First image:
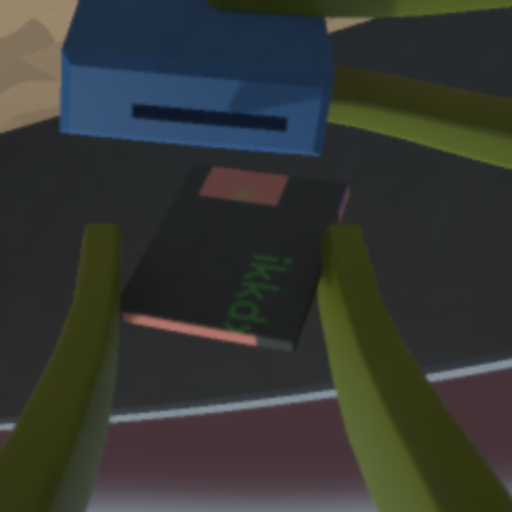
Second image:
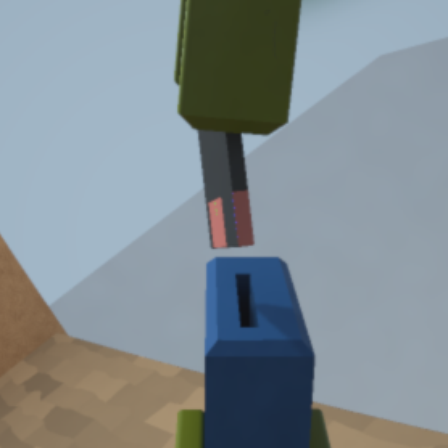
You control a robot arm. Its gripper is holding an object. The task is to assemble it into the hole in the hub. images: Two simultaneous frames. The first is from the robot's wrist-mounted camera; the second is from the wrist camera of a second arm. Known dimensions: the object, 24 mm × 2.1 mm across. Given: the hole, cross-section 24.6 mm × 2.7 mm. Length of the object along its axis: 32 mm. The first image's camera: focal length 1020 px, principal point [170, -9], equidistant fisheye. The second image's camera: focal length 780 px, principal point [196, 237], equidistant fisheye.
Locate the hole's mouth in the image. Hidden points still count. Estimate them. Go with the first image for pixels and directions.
[209, 118]

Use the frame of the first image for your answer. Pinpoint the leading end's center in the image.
[270, 178]

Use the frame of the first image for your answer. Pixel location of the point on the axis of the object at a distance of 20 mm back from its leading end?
[230, 268]

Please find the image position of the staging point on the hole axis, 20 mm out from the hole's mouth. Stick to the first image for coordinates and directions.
[205, 191]

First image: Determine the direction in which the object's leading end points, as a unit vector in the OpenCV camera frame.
[0.34, -0.46, 0.82]

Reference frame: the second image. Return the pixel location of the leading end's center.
[230, 247]

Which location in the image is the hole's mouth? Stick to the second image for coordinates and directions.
[245, 298]

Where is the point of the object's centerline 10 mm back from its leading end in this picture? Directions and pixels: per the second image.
[222, 178]

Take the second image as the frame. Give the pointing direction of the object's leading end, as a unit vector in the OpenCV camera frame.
[0.11, 0.99, -0.01]

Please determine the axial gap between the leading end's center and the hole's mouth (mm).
11.3

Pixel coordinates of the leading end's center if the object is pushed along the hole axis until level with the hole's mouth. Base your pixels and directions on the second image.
[229, 320]

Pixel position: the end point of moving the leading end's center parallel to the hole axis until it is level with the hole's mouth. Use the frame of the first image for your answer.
[268, 138]

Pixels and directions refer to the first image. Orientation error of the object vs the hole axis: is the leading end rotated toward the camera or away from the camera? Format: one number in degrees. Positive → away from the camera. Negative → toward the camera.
-5

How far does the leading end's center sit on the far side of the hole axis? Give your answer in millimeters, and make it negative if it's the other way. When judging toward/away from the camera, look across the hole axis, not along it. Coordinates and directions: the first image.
3.7

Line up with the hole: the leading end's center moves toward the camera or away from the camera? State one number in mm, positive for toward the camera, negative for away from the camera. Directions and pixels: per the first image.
3.7

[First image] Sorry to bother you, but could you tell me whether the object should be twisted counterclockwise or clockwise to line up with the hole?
Clockwise

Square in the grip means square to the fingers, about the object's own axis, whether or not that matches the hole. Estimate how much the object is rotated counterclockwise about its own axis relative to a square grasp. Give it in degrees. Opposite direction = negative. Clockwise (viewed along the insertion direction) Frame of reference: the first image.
7

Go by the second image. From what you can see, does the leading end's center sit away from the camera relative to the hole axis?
no

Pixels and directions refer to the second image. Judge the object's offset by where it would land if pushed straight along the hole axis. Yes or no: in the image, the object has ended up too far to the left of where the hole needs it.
Yes
